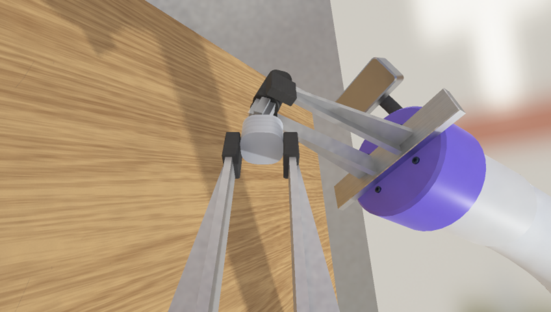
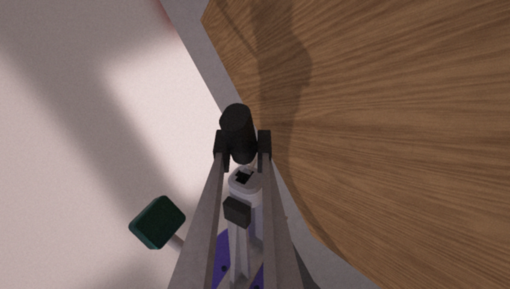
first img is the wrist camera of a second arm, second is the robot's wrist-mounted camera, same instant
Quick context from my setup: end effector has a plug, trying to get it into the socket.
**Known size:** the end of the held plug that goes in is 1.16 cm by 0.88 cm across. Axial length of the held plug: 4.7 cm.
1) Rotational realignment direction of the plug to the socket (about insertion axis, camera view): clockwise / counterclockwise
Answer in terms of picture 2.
clockwise
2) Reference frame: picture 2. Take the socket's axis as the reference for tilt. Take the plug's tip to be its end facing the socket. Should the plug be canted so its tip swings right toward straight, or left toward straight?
Left
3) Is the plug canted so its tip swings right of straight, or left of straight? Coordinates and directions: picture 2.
Right
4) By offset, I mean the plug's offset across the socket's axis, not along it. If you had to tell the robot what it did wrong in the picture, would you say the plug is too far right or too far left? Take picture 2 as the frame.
I'd say it's too far right.
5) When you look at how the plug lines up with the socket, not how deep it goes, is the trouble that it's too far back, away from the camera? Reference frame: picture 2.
Yes
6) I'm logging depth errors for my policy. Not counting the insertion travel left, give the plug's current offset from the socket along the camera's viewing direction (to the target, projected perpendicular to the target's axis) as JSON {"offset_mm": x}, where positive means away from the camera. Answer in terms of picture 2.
{"offset_mm": 2.6}
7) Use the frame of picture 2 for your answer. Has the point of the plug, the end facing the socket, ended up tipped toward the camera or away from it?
Away from it
